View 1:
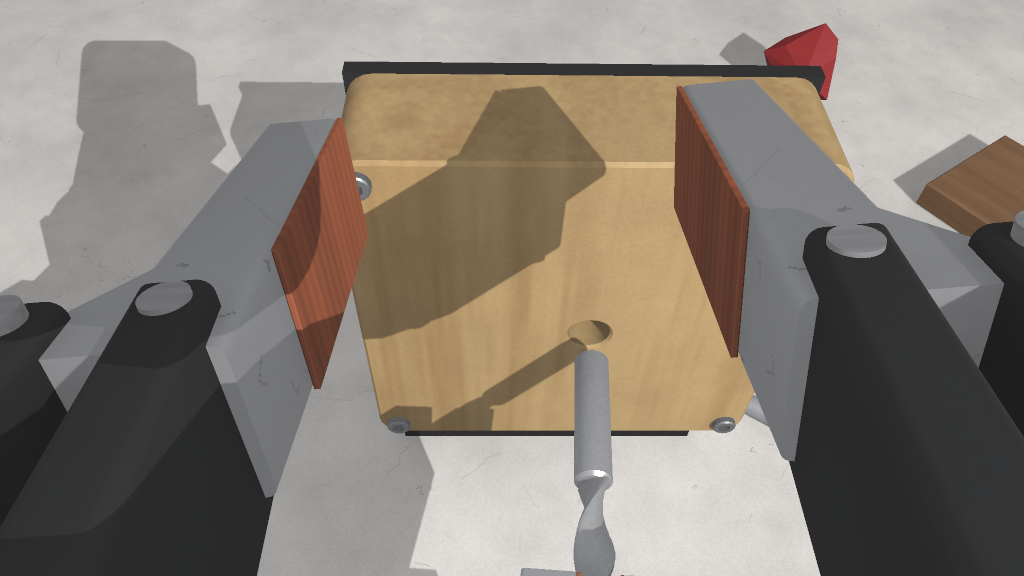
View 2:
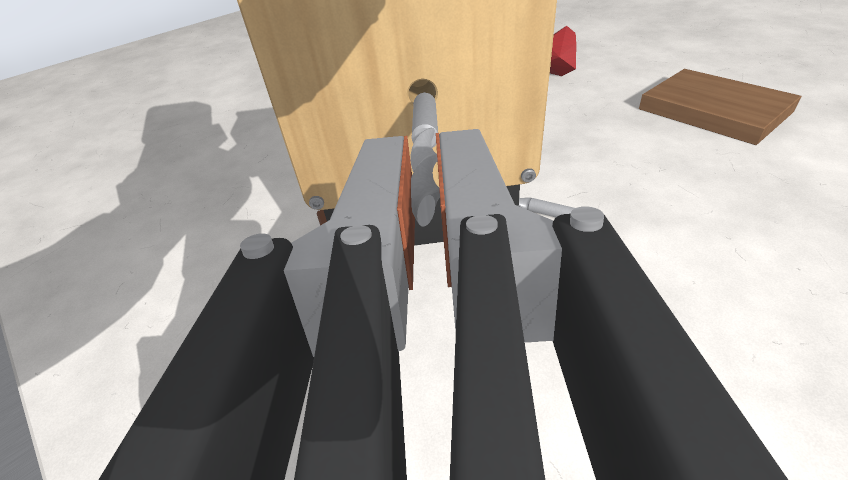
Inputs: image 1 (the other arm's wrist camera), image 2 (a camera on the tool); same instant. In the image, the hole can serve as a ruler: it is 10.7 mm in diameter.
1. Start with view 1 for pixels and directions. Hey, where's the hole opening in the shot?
(588, 334)
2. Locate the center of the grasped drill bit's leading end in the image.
(591, 359)
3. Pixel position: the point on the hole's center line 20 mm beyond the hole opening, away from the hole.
(595, 403)
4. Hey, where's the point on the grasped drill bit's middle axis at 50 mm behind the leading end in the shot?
(594, 544)
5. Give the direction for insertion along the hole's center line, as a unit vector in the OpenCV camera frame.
[-0.01, -0.77, 0.64]
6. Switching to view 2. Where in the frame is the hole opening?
(422, 94)
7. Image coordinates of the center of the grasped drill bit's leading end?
(424, 103)
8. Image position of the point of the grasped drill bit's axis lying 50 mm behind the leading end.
(425, 156)
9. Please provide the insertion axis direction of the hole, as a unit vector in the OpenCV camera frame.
[-0.09, -0.66, 0.75]
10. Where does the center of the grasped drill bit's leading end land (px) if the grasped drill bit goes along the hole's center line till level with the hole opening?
(422, 95)
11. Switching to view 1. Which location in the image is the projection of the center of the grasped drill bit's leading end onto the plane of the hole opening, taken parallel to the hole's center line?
(589, 335)
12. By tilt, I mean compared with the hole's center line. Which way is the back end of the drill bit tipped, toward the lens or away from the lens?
Toward the lens
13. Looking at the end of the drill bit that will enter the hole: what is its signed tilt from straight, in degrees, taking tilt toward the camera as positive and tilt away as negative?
-9°
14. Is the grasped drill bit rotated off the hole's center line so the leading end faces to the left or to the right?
Right
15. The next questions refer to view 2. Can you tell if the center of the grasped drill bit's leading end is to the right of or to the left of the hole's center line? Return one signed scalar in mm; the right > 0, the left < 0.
0.1
